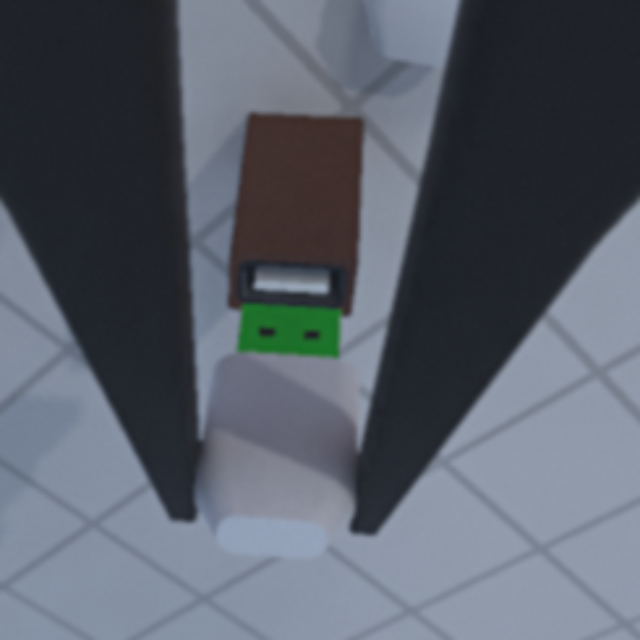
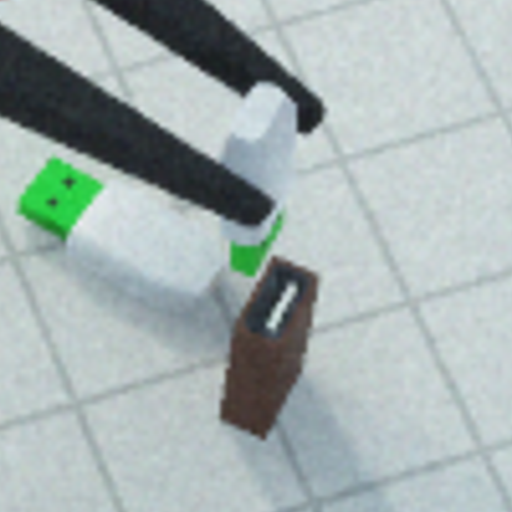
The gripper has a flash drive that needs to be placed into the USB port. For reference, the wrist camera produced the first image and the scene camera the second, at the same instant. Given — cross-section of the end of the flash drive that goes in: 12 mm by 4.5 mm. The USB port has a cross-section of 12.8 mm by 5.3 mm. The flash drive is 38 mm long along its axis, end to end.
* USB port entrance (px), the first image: [291, 284]
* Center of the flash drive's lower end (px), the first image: [290, 321]
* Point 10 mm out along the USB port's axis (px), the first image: [287, 335]
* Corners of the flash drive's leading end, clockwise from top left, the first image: [242, 302], [342, 308], [338, 340], [240, 334]
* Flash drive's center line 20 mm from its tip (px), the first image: [281, 426]
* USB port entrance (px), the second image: [277, 302]
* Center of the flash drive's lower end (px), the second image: [256, 246]
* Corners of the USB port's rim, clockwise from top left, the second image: [278, 267], [307, 279], [275, 337], [247, 325]
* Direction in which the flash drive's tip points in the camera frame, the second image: [0.08, 0.53, 0.84]
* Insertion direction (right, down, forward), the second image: [0.00, 0.50, 0.87]
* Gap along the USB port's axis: 13.6 mm
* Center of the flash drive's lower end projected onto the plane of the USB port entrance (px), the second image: [249, 289]
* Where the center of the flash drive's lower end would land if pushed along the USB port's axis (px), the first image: [296, 251]
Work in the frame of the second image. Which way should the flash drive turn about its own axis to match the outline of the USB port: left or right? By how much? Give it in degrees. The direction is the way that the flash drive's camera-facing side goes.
0°
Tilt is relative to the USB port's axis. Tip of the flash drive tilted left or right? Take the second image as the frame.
Right
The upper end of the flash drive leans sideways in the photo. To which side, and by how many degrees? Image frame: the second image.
Left, 5°
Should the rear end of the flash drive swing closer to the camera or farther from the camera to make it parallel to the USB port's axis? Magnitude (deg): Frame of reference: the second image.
1° closer
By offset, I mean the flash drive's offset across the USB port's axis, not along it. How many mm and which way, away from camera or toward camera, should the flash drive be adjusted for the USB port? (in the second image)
1.7 mm toward the camera.
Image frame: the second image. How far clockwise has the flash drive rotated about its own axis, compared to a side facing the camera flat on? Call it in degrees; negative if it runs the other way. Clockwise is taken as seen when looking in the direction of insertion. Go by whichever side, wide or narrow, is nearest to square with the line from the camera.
+24
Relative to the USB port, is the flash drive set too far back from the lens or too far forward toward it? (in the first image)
Too far forward toward the lens, 5.2 mm.
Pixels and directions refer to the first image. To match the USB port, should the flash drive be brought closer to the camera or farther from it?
Farther
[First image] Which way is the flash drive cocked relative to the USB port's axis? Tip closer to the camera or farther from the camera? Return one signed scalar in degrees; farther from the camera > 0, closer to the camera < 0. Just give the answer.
+5
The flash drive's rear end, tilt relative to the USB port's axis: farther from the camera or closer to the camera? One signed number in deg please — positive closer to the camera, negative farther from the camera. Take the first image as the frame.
+5
